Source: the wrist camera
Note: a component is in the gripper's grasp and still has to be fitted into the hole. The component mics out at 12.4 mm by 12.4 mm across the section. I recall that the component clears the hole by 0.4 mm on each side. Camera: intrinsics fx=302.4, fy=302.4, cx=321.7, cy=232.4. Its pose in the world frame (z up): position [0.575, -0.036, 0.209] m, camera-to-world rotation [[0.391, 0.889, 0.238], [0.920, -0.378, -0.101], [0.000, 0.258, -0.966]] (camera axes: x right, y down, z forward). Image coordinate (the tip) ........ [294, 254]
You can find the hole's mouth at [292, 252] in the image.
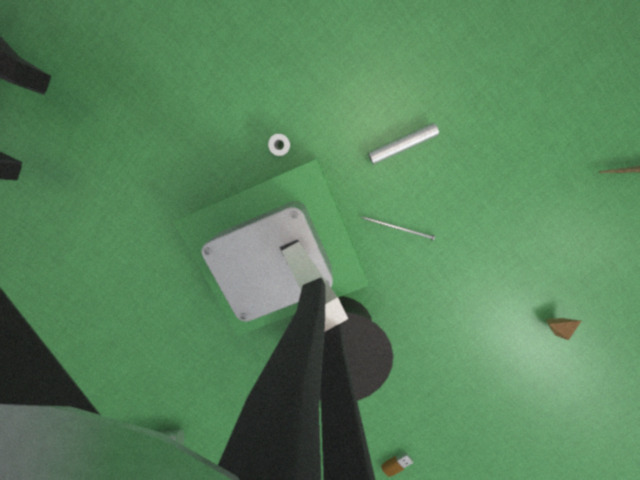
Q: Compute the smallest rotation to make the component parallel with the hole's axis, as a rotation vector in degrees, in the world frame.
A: [15, -10, 0]

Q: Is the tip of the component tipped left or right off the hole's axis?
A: Left

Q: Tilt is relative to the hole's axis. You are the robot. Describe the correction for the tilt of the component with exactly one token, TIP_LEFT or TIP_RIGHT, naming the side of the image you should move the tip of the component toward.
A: TIP_RIGHT

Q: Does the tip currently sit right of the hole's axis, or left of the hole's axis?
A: Right

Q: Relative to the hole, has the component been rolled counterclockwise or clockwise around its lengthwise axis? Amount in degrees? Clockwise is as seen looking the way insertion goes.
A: Counterclockwise, 1°

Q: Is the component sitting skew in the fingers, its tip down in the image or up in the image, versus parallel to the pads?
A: Up

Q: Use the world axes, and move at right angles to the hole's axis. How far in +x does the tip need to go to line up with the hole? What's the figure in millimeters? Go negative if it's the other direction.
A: 0

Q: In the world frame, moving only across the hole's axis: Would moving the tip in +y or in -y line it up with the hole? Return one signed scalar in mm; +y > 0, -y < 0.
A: -2
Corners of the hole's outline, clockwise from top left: [279, 247], [297, 239], [306, 257], [287, 264]
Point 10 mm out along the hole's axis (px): [291, 257]
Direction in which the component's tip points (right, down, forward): [-0.30, -0.30, 0.91]
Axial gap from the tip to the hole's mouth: 5 mm
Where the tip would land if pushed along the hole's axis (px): [295, 251]
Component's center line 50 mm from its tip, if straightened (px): [285, 288]
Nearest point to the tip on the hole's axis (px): [292, 254]
